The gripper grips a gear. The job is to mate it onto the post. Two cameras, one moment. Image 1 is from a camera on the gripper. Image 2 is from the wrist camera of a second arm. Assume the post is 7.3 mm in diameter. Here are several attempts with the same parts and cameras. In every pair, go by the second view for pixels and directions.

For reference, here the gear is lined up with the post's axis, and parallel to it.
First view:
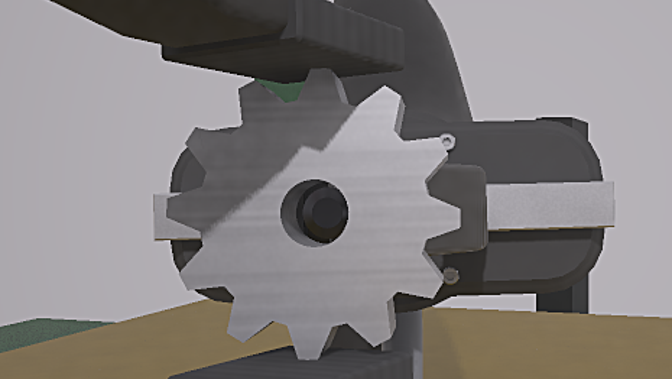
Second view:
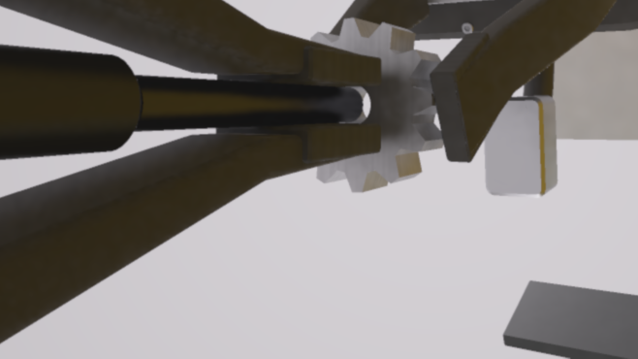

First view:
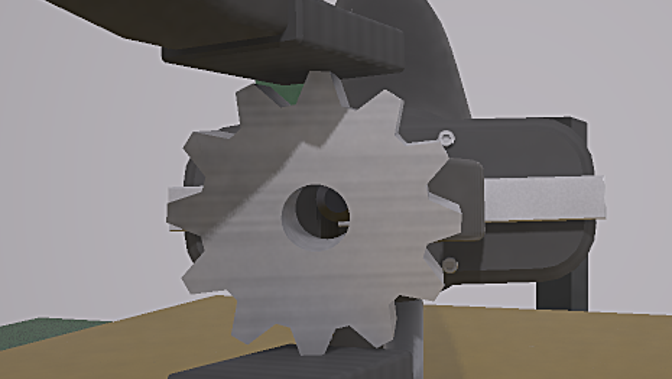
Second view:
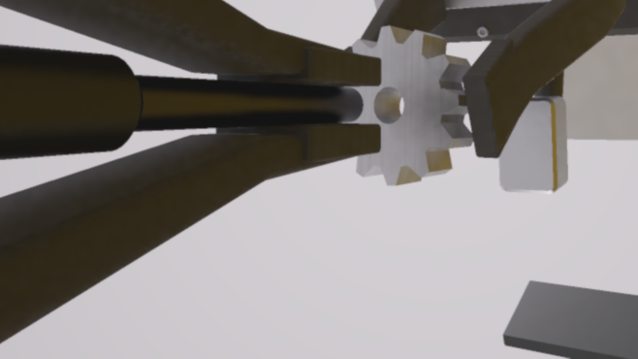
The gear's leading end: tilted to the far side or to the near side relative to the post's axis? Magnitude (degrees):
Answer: Far side, 6.6°
